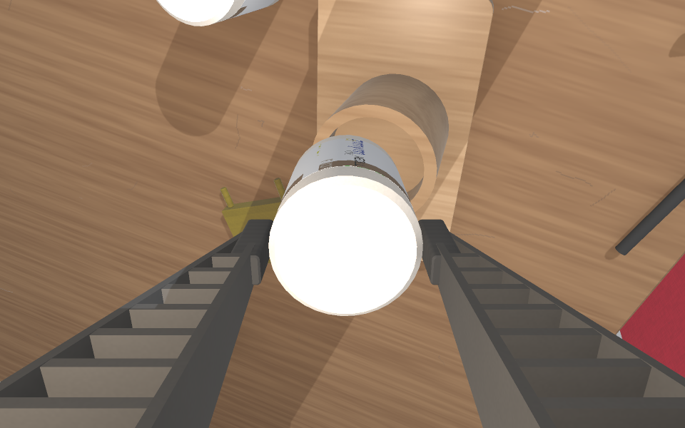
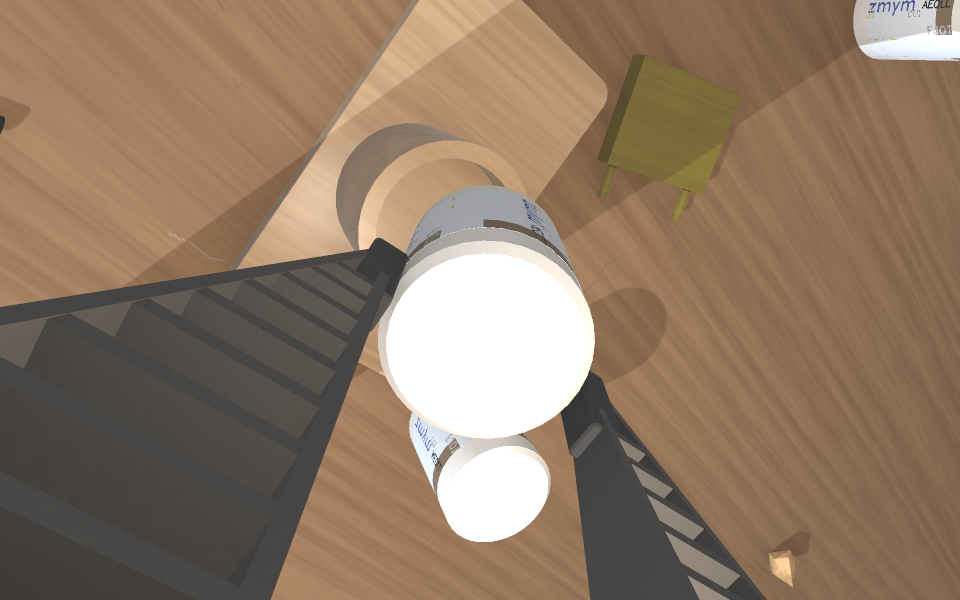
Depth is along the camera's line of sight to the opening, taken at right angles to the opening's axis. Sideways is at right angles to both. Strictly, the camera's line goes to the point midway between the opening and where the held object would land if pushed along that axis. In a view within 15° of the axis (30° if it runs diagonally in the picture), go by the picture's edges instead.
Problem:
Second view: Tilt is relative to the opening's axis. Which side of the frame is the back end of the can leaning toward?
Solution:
Left

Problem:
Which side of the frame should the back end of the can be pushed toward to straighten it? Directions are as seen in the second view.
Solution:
Right

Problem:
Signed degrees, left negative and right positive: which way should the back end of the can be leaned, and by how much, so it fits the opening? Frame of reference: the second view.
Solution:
+20°

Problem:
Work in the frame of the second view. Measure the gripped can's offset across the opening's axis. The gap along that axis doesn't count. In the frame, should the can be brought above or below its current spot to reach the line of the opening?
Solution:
Above

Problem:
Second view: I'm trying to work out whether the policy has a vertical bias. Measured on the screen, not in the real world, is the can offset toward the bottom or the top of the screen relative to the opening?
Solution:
Bottom

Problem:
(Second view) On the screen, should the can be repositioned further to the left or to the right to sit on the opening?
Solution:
It should be repositioned further to the left.
